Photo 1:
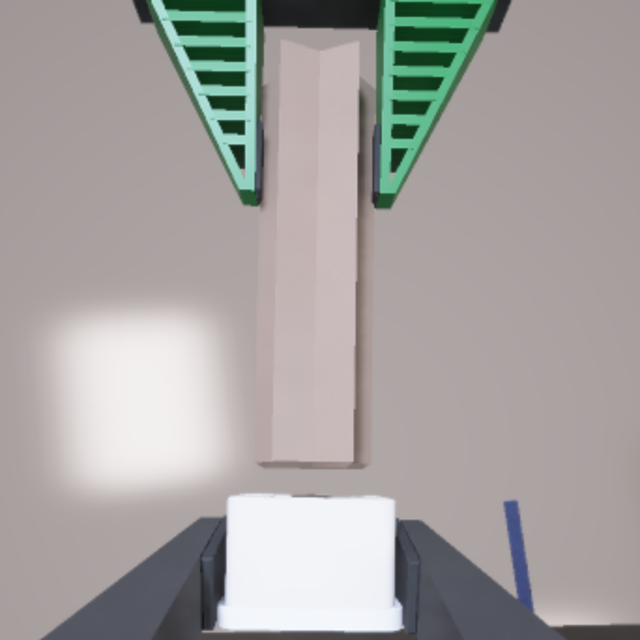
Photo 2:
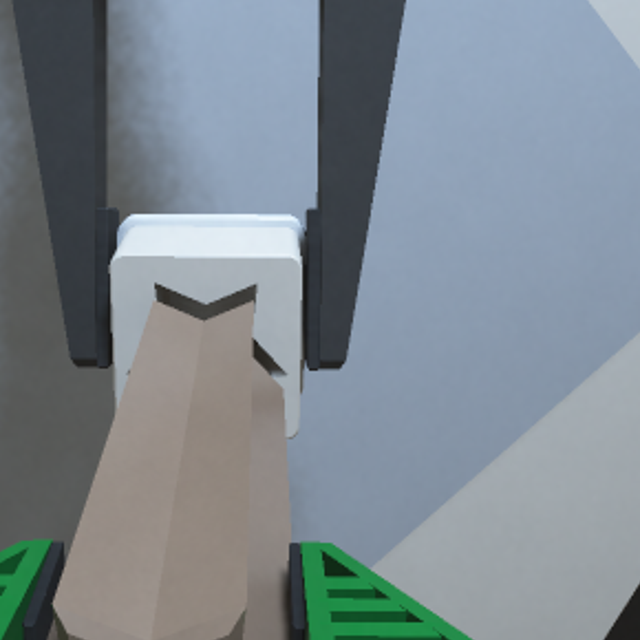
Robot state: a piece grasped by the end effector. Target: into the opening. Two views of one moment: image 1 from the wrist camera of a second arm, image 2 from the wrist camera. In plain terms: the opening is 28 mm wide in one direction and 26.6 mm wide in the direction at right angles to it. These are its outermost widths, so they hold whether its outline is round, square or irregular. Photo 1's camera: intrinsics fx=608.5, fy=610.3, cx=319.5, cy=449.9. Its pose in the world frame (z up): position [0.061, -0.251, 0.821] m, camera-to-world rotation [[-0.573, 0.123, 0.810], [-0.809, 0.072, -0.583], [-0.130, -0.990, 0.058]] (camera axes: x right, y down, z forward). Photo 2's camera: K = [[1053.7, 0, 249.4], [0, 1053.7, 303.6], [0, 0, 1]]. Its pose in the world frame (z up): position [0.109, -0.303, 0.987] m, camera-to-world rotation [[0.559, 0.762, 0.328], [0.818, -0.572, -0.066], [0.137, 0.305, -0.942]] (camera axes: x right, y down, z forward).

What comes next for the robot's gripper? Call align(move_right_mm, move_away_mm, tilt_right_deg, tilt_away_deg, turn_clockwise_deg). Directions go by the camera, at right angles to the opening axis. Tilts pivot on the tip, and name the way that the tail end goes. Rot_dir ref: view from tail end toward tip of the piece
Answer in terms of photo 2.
align(0.0, 0.0, 0, 0, 0)
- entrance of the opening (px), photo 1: (311, 496)
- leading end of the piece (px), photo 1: (312, 468)
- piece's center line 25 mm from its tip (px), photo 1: (314, 353)
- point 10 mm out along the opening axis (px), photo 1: (312, 449)
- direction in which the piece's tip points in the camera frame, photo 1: [-0.02, 1.00, -0.05]
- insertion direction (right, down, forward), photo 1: [-0.02, 1.00, -0.05]
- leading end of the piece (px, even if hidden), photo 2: (204, 362)
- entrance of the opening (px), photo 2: (206, 349)
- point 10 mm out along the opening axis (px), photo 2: (203, 370)
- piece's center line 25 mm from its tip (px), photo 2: (195, 423)
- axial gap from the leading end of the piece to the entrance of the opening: 6 mm
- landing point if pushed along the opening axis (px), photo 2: (206, 349)
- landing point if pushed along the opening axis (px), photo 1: (311, 496)
